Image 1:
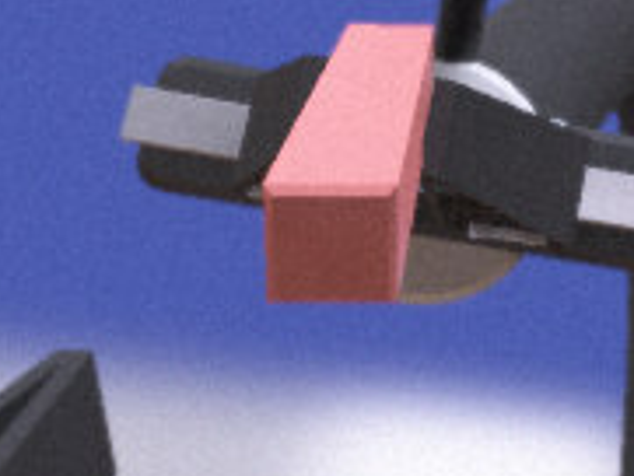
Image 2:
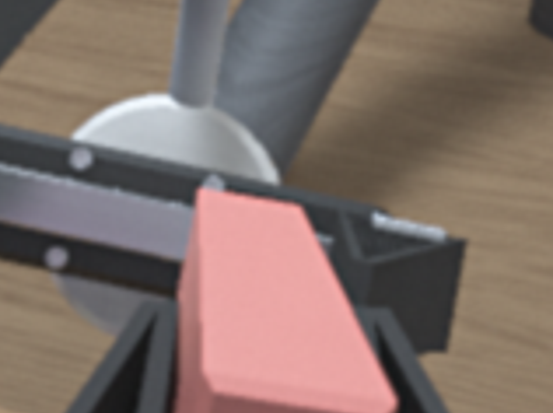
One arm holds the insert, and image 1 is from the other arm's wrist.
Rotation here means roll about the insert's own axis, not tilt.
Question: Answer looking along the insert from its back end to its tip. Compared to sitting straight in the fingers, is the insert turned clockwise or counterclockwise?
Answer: clockwise

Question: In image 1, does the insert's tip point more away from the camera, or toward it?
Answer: toward

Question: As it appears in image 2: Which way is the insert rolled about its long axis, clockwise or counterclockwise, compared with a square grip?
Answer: clockwise

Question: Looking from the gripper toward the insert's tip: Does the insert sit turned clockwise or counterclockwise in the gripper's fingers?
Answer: clockwise

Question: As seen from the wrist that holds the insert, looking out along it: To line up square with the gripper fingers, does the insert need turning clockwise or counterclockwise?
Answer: counterclockwise
